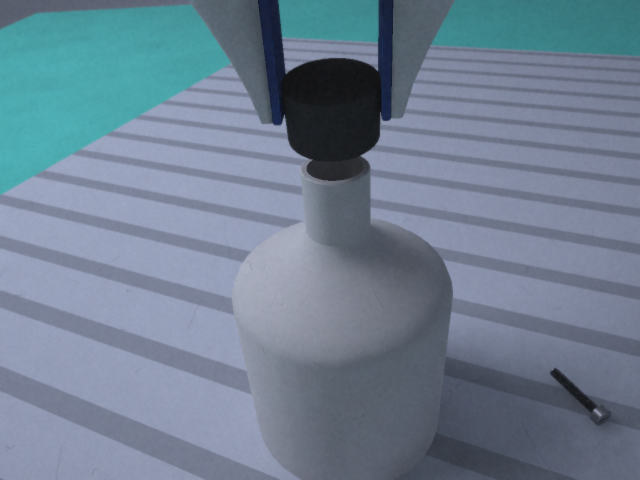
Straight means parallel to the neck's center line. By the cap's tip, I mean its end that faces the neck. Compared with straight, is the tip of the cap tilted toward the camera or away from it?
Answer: The tip is tilted 9° away from the camera.

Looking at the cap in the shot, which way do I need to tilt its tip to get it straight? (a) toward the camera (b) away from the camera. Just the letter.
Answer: a

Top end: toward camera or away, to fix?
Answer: away

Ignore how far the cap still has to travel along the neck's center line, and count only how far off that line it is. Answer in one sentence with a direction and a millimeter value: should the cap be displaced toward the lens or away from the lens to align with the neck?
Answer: It should be displaced 3.5 mm toward the lens.

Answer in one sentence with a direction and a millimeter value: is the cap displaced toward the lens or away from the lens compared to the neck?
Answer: It is displaced 3.5 mm away from the lens.
